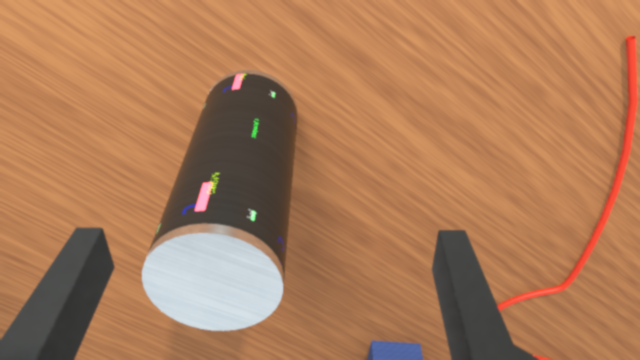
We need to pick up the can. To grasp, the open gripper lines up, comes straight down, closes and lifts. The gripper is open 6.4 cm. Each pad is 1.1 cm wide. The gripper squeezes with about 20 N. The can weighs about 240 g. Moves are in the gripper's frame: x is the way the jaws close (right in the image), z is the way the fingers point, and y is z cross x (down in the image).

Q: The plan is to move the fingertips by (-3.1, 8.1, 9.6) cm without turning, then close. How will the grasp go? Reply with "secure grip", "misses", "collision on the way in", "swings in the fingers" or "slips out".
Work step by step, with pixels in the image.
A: Open fingertips: (151, 232) and (301, 233)
Their height above the table: 10.3 cm
Way in: clear.
The fingers overlap it by 3.1 cm from their tips.
Width at the pads: 5.2 cm
Once gripped, the pads press on it head-on.
Weight: about 240 g
Center of mass: (236, 180), 0.2 cm horizontally from the middle of where it's gripped
The pads can hold that.
Answer: secure grip
